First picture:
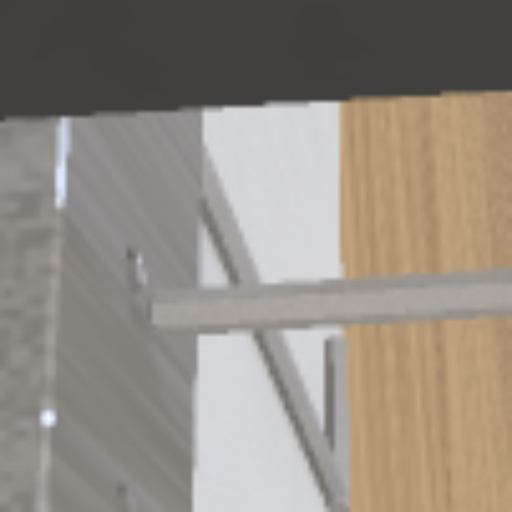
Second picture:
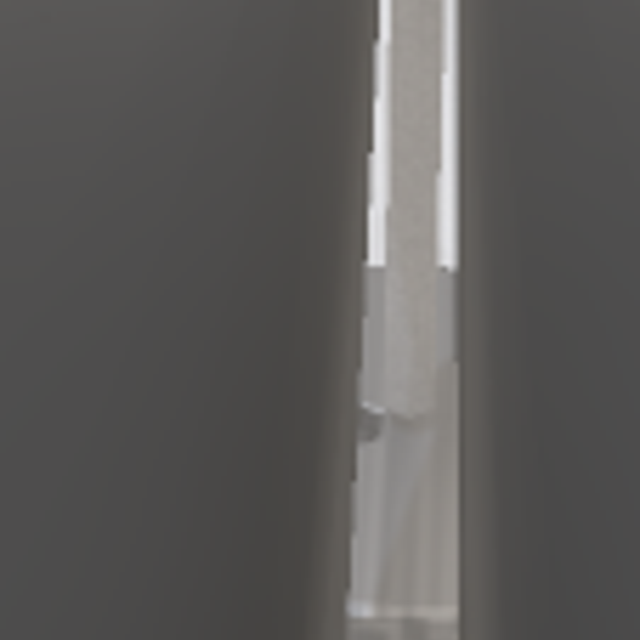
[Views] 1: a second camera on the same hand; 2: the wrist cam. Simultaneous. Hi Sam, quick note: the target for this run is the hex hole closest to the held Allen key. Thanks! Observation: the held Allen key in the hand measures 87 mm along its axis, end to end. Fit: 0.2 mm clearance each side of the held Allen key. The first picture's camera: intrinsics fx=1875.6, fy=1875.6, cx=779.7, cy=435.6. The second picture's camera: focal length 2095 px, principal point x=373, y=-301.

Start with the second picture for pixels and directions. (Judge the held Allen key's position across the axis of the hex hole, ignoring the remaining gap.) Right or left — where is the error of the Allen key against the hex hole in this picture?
Right
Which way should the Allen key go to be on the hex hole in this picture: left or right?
left
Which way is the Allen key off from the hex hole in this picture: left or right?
right
